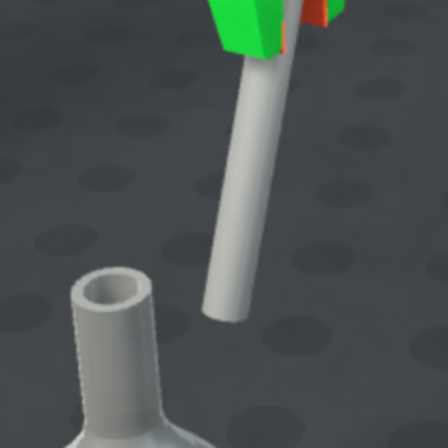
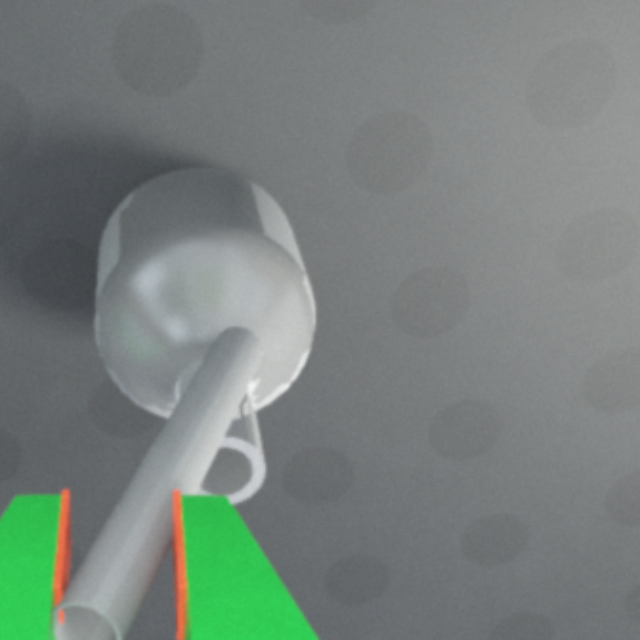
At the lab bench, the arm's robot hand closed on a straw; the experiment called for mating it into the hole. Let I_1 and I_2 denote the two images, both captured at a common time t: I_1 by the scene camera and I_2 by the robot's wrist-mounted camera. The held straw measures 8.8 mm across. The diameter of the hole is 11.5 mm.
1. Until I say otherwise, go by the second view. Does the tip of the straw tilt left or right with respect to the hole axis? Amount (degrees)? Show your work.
Tip at [238, 349]
50 mm back along its center line: [152, 508]
If it were straight, that would be at [270, 531]
The difference has a component of 113.6 px left
At about 7.46 px/mm, that's 113.6 / 7.46 = 15.2 mm
Its rear end leans asin(15.2 / 50) = 18° that way, so its tip points right
Answer: right, 18°
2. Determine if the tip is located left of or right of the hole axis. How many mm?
right, 6.0 mm
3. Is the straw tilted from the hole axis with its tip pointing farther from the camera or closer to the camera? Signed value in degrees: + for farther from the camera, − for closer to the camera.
6
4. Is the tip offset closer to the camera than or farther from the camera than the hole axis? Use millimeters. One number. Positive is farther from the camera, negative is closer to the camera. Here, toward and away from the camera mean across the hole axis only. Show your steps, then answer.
The second view: tip at [238, 349], hole at [223, 471]
The first view: tip at [224, 312], hole at [111, 288]
Let g be the gap along the axis, d the offset away from the second view's camera, and s the offset to the right in the second view
s ≈ 6.0 mm
In the second view it looks -20.7 mm out along the axis: 0.59 g + 0.81 d - 0.02 s = -20.7
In the first view it looks -7.2 mm out along the axis: 0.85 g + 0.29 d - 0.45 s = -7.2
Solving: g = 4.5 mm, d = -28.7 mm
Answer: -28.7
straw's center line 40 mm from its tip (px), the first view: [260, 109]
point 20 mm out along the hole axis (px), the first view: [102, 202]
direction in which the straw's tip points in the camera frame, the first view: [-0.17, 0.98, 0.12]
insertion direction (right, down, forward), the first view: [0.03, 0.93, 0.37]
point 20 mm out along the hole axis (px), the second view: [231, 538]
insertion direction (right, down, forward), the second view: [0.00, -0.55, 0.84]
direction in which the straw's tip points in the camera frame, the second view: [0.32, -0.49, 0.81]
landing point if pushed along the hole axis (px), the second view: [236, 337]
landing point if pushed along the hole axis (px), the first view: [226, 332]
